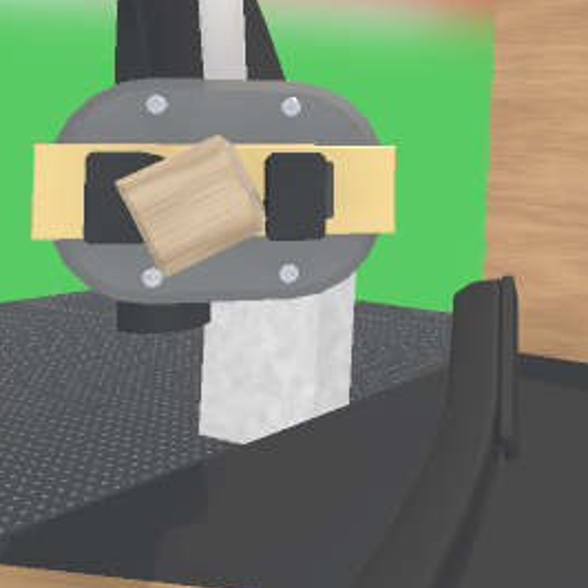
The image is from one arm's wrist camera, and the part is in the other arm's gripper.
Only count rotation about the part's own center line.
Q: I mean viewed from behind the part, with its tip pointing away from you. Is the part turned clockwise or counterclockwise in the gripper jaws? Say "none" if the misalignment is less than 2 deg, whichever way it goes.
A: Clockwise
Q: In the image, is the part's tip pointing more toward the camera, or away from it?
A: Toward
